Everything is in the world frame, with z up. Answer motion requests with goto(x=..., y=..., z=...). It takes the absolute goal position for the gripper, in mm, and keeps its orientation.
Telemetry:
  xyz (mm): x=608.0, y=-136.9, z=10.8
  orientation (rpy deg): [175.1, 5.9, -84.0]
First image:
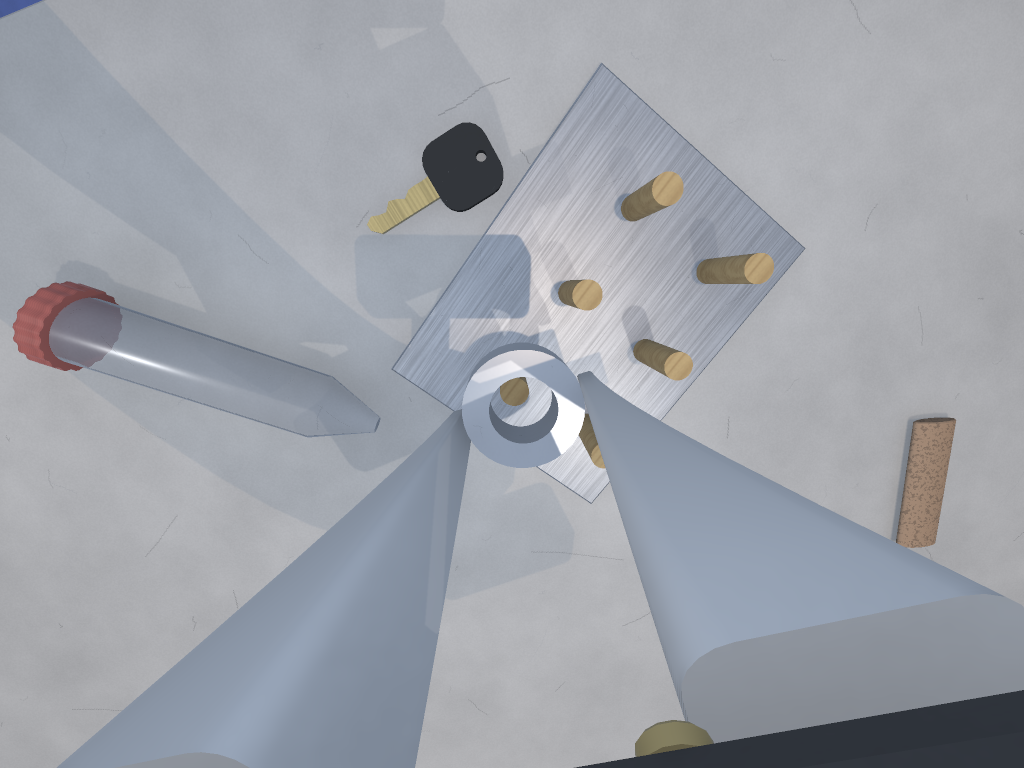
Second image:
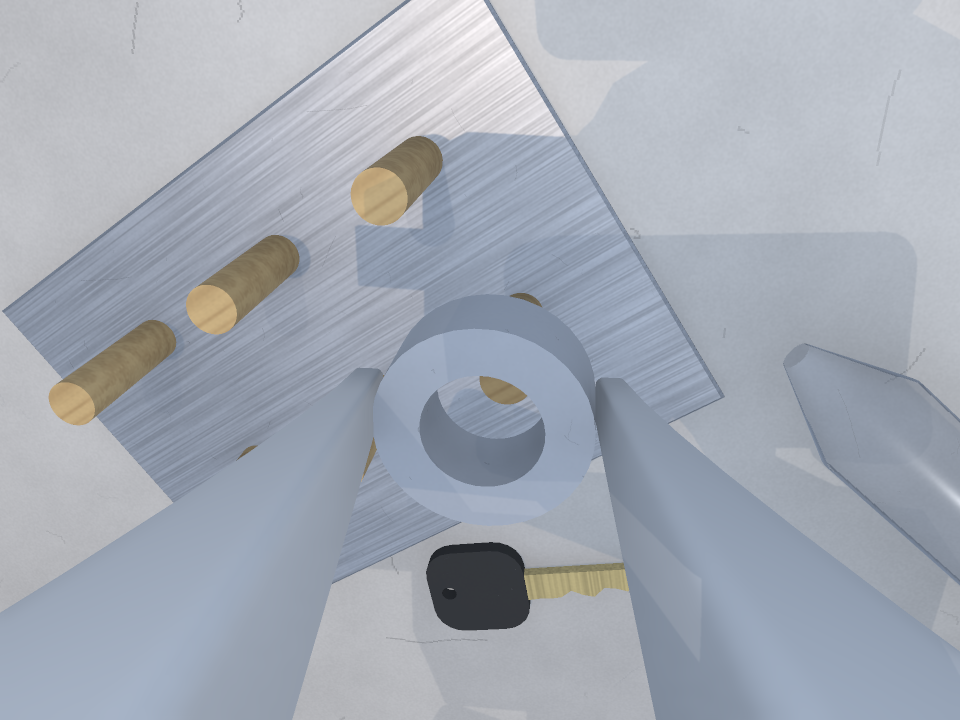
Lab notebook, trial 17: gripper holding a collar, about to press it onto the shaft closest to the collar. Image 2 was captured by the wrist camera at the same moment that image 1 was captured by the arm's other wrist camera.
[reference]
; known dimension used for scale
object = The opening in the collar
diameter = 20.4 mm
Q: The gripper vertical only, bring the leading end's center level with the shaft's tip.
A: goto(x=608.0, y=-136.9, z=5.2)
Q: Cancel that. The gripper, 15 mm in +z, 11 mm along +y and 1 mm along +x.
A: goto(x=609.0, y=-125.9, z=25.8)
